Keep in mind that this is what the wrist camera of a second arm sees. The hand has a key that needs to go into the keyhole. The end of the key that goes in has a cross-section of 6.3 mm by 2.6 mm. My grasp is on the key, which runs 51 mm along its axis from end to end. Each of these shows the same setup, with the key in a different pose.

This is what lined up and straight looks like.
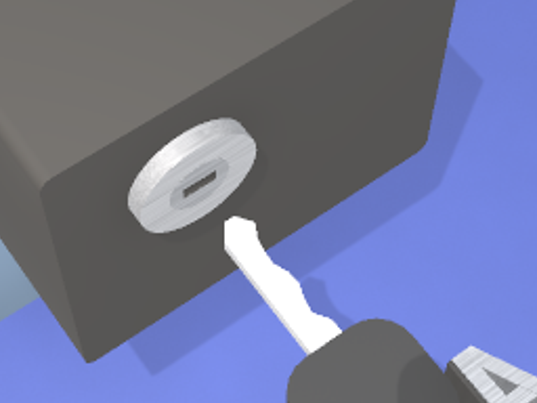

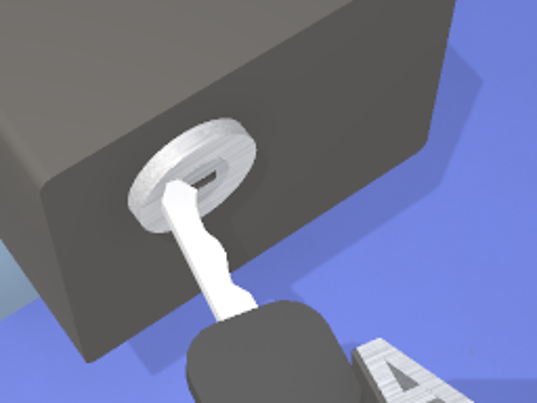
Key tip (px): [172, 185]
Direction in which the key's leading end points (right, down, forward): [-0.44, -0.73, 0.52]

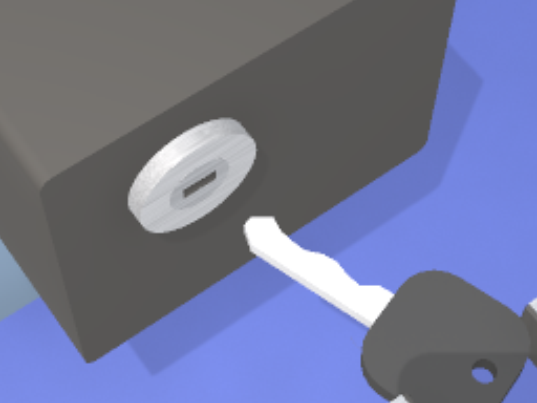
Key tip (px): [247, 224]
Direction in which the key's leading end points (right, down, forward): [-0.82, -0.49, 0.29]

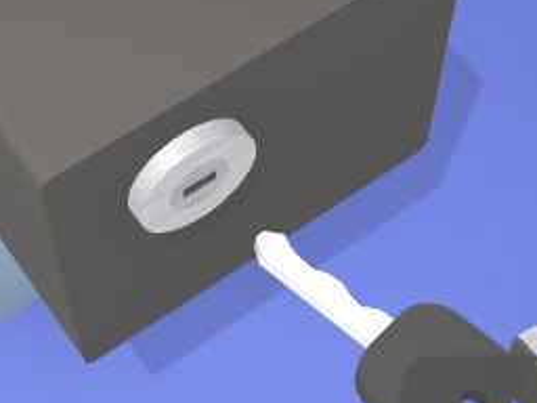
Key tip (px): [258, 238]
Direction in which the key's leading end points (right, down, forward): [-0.76, -0.56, 0.32]

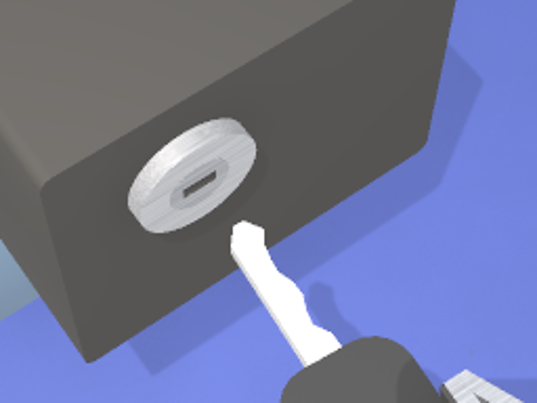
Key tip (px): [238, 227]
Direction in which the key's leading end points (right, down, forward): [-0.52, -0.73, 0.44]

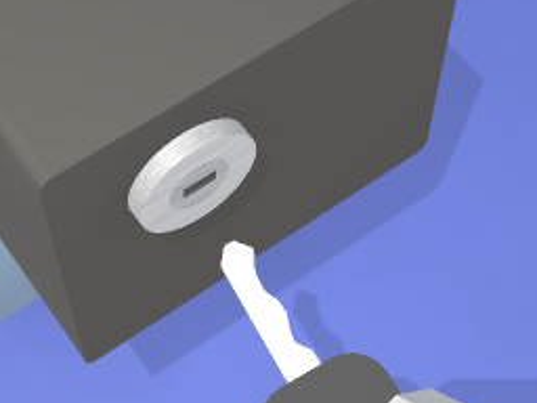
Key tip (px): [230, 246]
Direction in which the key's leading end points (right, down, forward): [-0.48, -0.74, 0.46]

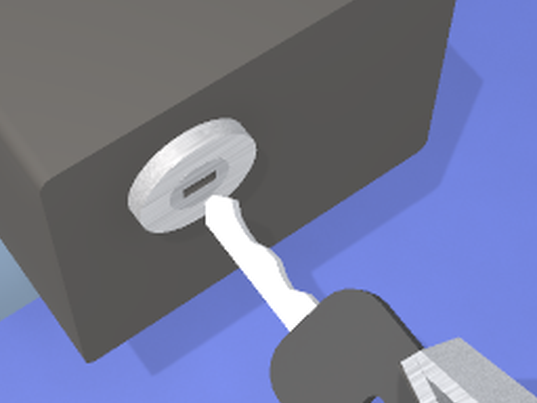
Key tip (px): [212, 199]
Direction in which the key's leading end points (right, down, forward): [-0.59, -0.69, 0.41]

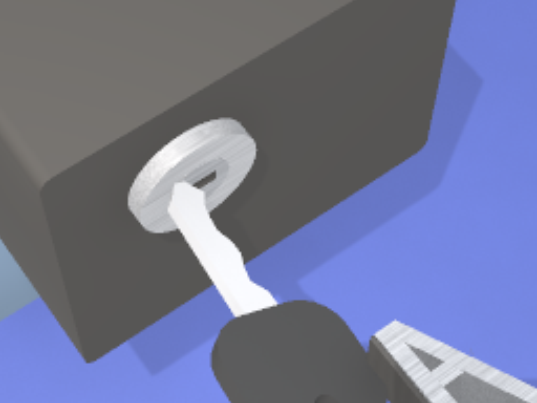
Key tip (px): [177, 187]
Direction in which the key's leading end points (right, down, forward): [-0.51, -0.69, 0.51]
